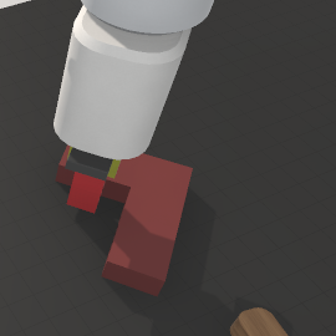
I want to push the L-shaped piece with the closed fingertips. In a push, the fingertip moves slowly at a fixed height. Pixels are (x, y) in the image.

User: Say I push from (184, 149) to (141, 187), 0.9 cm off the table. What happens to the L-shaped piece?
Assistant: It slides along with almost no turn.
